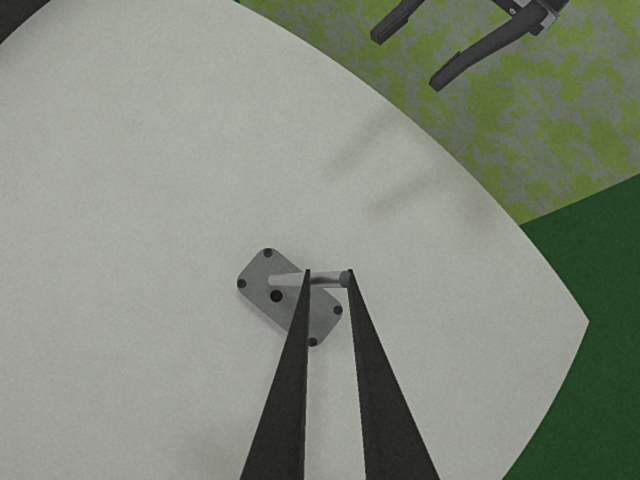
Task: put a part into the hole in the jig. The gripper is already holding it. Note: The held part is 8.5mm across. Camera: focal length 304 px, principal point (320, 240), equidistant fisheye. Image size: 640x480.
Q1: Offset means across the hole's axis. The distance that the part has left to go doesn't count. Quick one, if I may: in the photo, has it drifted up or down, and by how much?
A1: Up, 9.6 mm
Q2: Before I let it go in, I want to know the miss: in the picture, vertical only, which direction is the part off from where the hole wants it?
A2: Up
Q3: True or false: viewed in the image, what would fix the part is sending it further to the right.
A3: True
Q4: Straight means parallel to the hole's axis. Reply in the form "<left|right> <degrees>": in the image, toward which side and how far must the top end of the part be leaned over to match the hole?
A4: left 32
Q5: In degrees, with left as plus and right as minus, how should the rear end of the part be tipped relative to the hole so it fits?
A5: +32°
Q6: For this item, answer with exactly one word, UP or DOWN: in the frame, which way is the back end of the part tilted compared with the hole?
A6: DOWN
